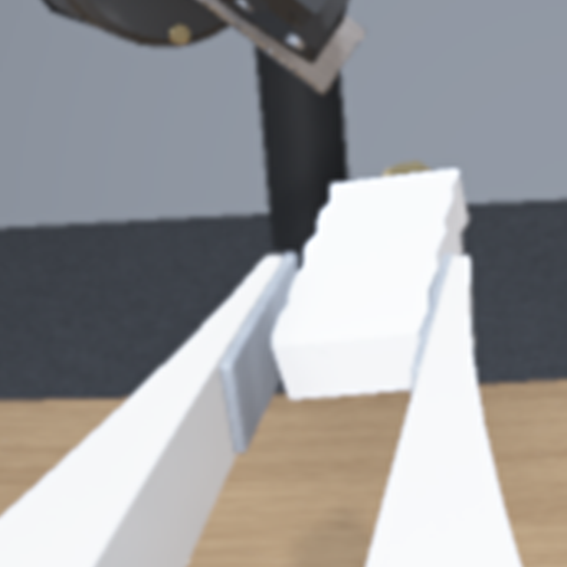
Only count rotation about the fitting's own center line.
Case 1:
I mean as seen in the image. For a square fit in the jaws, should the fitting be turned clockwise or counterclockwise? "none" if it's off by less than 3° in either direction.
Clockwise
